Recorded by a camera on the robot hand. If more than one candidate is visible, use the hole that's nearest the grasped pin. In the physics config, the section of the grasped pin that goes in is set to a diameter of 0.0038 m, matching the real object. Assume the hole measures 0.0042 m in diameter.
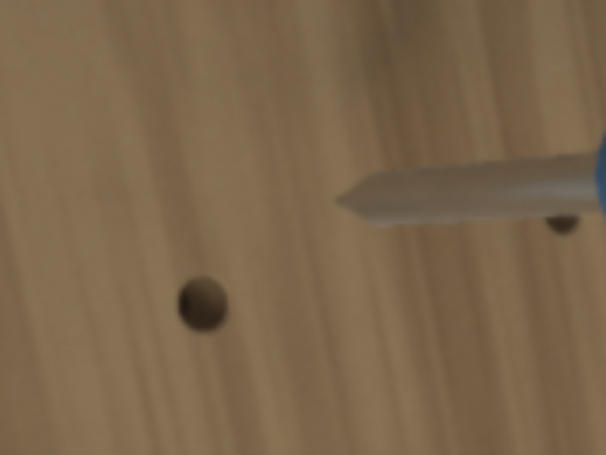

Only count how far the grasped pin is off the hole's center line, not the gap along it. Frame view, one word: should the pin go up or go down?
down
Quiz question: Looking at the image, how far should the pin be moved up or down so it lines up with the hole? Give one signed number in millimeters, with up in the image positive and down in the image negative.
-7 mm
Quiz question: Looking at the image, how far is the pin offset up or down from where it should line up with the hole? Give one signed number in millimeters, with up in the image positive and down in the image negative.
+7 mm
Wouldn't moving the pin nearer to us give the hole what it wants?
Yes
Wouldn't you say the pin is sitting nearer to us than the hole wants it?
No
